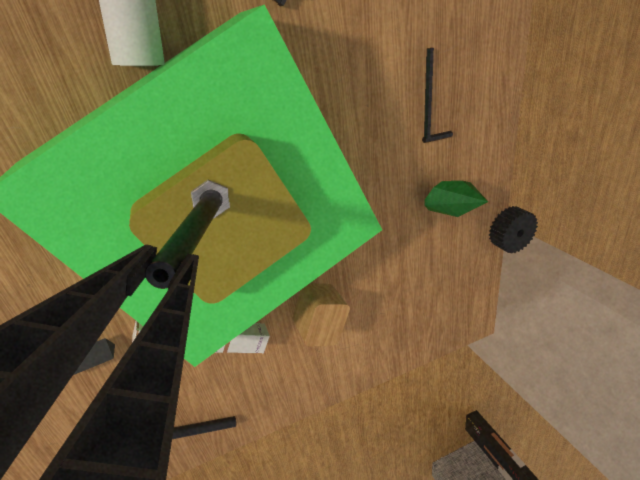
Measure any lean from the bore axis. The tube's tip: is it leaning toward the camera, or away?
away

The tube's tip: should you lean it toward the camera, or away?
toward

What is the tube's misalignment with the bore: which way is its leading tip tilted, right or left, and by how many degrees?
Right, 16.8 degrees

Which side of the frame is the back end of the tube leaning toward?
Left
